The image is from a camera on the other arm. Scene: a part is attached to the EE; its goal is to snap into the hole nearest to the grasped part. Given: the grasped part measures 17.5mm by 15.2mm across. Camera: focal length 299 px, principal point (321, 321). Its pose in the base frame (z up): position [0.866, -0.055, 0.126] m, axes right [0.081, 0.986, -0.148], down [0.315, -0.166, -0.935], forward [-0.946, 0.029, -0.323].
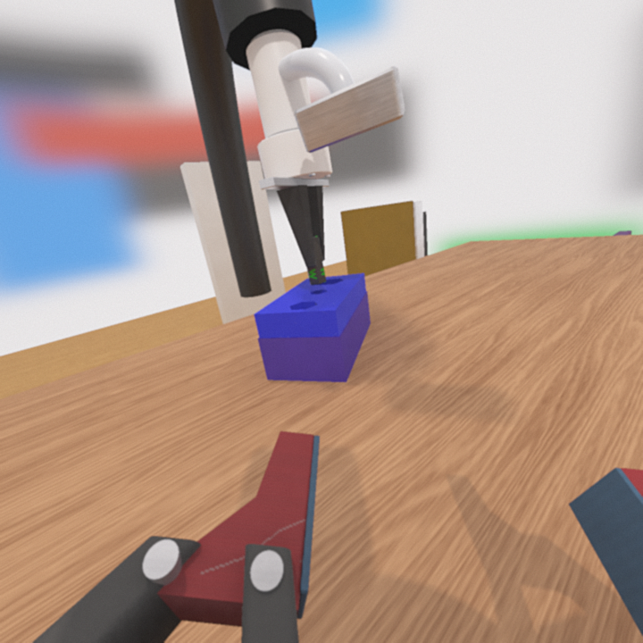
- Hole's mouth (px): (318, 292)
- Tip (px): (318, 282)
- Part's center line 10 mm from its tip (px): (316, 272)
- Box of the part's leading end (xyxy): [310, 280, 325, 285]
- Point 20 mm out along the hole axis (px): (315, 271)
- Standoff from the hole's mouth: 8.6 mm
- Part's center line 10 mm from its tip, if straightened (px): (316, 272)
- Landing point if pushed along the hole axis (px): (319, 291)
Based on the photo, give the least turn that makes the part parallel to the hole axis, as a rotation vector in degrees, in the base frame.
[-3, -1, 0]
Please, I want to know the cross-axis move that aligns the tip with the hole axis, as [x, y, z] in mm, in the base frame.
[0.3, -0.9, 0.0]
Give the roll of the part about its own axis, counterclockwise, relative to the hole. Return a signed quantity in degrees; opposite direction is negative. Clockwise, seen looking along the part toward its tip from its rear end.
-4.3
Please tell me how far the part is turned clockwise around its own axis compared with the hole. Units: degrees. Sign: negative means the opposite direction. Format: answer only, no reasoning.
+4.3
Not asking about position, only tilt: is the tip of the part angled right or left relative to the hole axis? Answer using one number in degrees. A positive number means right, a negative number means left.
+2.5
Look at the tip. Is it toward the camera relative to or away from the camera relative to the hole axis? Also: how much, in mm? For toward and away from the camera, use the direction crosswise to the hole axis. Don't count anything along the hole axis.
Unclear from this view: somewhere between 13.0 mm toward and 5.0 mm away. A closer look or another angle would help.
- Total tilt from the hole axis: 2.6°
